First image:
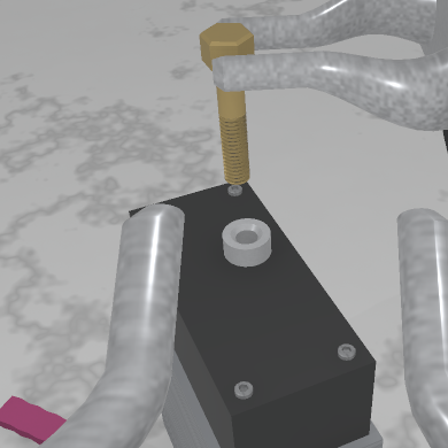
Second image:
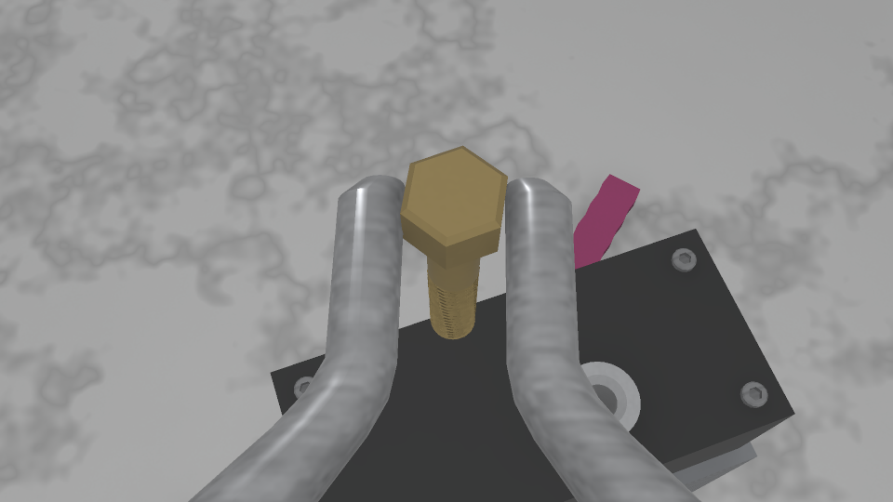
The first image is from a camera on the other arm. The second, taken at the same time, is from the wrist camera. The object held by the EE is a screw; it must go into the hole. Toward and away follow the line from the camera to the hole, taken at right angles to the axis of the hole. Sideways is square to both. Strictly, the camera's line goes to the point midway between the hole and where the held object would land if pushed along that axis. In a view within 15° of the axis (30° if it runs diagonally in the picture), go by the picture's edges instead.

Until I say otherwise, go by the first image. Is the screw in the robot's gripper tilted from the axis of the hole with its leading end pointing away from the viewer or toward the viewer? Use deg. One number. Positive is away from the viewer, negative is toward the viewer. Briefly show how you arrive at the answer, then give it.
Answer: Leading end at (237, 177)
30 mm back along its center line: (227, 55)
If it were straight, that would be at (227, 55)
The difference has a component of 0.0 px away from the viewer
At about 2.36 px/mm, that's 0.0 / 2.36 = 0.0 mm
Its upper end leans asin(0.0 / 30) = 0° that way
So: 0

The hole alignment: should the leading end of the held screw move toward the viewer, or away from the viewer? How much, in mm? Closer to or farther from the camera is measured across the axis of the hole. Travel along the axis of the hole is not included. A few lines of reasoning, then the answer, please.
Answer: The first image: leading end at (237, 177), hole at (246, 233)
The second image: leading end at (452, 318), hole at (600, 400)
Let g be the gap along the axis, d the offset away from the first image's camera, and s the offset to the right in the first image
s ≈ -1.3 mm
In the first image it looks 12.8 mm out along the axis: 0.77 g + 0.64 d = 12.8
In the second image it looks -21.3 mm across the axis (right is positive): 0.8 d + 0.6 s = -21.3
Solving: g = 37.9 mm, d = -25.6 mm
So: 25.6 mm away
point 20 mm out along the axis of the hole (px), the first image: (242, 176)
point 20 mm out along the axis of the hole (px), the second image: (622, 367)
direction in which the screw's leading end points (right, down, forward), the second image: [0.00, 0.41, 0.91]
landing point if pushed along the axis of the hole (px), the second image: (451, 393)
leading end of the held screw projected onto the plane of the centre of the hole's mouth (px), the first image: (246, 296)
